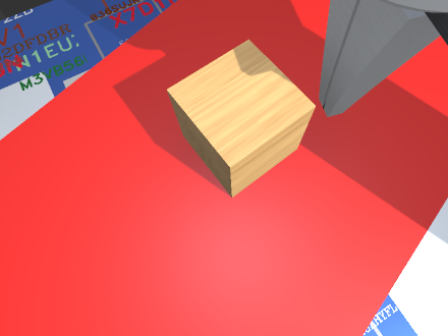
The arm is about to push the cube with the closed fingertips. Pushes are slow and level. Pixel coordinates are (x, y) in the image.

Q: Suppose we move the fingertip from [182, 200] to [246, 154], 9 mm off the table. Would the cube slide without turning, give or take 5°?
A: No.

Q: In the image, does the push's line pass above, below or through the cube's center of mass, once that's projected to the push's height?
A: Below it

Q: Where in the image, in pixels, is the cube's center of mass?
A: [240, 123]

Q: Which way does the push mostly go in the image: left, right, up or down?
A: right
